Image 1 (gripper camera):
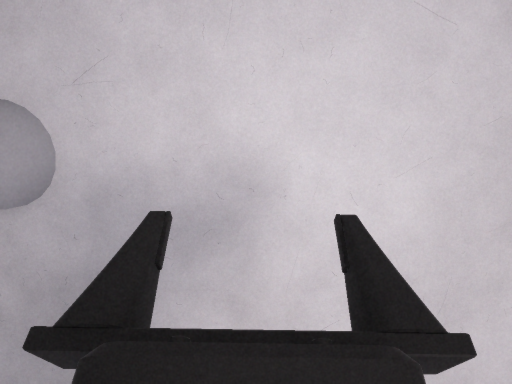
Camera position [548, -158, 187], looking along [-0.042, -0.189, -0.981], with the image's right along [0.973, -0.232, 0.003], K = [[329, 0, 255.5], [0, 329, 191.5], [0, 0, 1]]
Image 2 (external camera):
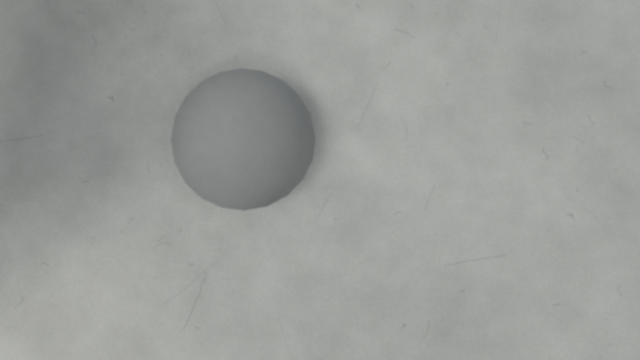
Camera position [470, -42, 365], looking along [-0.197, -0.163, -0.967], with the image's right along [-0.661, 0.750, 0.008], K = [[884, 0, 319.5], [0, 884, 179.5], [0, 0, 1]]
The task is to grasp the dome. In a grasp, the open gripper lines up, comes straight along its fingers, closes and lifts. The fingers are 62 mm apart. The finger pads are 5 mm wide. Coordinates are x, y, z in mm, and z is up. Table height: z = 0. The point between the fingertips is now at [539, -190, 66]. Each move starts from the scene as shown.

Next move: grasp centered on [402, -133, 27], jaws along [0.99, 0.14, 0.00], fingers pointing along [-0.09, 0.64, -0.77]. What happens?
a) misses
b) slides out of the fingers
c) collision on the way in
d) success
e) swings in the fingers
b

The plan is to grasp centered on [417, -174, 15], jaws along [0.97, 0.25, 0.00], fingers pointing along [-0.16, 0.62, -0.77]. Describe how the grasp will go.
The fingers miss it, and close on air.
